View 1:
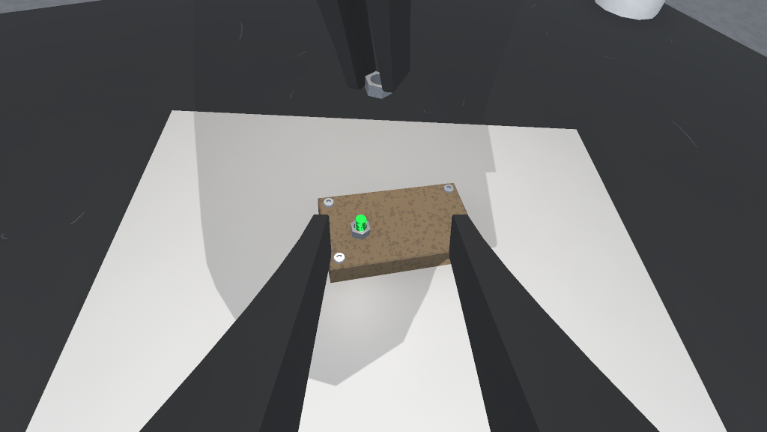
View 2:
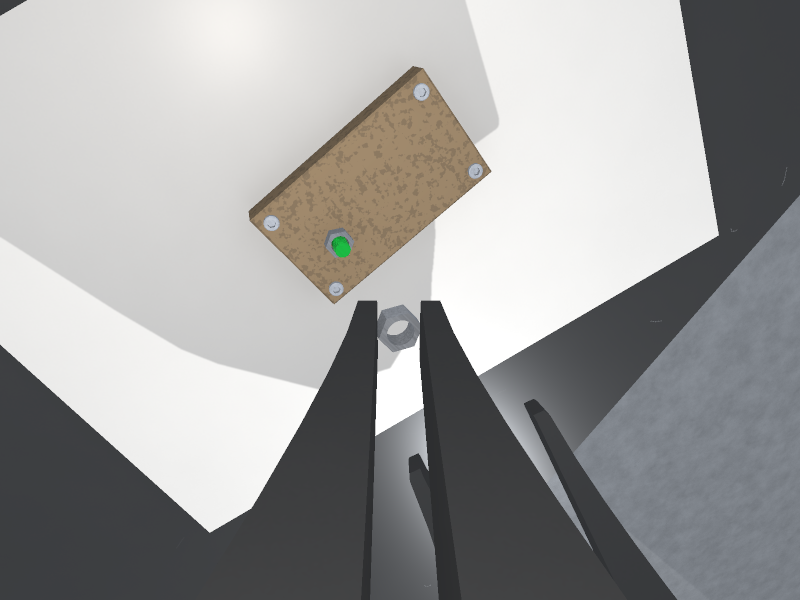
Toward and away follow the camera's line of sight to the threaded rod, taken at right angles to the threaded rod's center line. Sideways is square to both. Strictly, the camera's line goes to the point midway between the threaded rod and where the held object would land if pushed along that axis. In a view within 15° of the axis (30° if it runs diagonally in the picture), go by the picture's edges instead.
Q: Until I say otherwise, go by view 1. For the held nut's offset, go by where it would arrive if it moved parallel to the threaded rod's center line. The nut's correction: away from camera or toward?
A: Toward the camera.

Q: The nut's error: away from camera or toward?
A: Away from the camera.

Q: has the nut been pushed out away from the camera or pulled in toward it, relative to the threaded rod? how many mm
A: pushed out away from the camera, 7.1 mm

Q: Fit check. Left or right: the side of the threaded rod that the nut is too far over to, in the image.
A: Right
